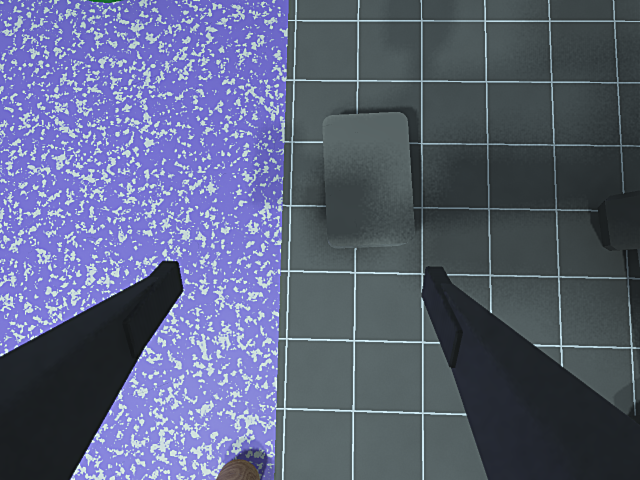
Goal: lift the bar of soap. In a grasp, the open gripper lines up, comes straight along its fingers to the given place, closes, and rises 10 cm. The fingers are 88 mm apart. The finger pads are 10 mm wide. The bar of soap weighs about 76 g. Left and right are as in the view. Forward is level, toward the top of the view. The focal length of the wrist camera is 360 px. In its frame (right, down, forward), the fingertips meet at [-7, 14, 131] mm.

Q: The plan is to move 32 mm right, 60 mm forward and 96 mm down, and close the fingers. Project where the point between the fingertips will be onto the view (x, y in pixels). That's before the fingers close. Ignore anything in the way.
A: [362, 182]

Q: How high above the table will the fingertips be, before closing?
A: 6 mm

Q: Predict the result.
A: It's held firmly, and lifts cleanly.

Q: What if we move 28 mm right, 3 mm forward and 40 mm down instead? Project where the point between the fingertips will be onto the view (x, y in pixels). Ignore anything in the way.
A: [367, 271]

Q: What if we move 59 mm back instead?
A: [300, 447]

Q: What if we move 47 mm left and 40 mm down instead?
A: [209, 277]
